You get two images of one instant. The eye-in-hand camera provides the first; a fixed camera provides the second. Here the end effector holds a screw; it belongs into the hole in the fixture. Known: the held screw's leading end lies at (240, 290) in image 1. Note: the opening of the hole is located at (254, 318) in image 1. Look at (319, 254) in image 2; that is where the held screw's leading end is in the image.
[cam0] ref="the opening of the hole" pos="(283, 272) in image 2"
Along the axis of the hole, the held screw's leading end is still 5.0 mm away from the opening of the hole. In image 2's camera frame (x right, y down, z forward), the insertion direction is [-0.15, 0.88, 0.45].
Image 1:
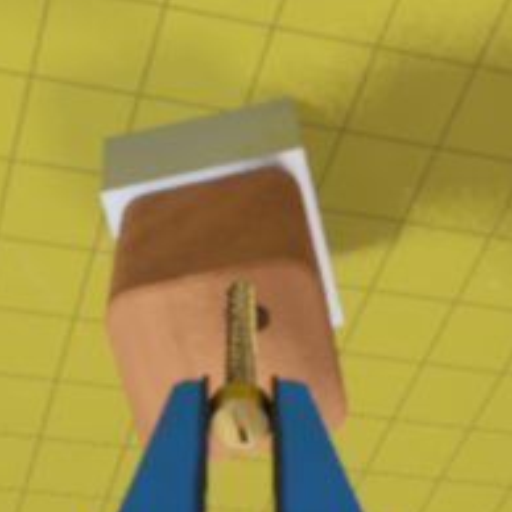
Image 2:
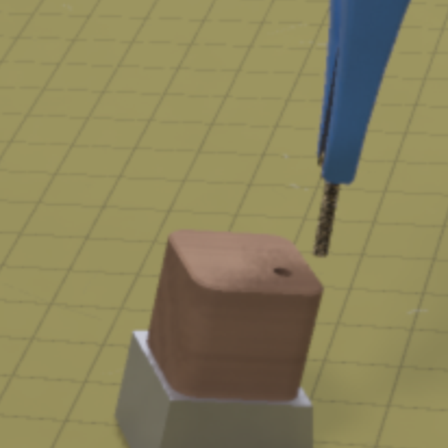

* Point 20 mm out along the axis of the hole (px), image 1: (261, 409)
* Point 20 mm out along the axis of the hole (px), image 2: (300, 198)
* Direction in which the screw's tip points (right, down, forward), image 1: [0.00, -0.34, 0.94]
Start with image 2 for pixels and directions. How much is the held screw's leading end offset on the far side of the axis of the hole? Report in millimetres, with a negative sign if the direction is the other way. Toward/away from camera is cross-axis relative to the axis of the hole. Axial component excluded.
3.8
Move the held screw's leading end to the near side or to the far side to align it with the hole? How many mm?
3.8 mm to the near side
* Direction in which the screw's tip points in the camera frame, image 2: [-0.10, 0.90, 0.42]
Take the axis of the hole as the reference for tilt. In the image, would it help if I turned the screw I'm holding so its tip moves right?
No
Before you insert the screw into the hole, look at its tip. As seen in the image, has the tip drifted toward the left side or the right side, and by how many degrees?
The right side, 3 degrees
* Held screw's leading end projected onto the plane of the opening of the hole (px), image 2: (315, 273)
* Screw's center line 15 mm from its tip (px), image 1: (240, 361)
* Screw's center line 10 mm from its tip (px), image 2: (326, 217)
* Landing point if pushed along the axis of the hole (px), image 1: (239, 270)
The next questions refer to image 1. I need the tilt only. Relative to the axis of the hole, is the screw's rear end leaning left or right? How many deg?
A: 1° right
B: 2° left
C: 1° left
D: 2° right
B
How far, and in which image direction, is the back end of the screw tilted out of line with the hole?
2° to the left
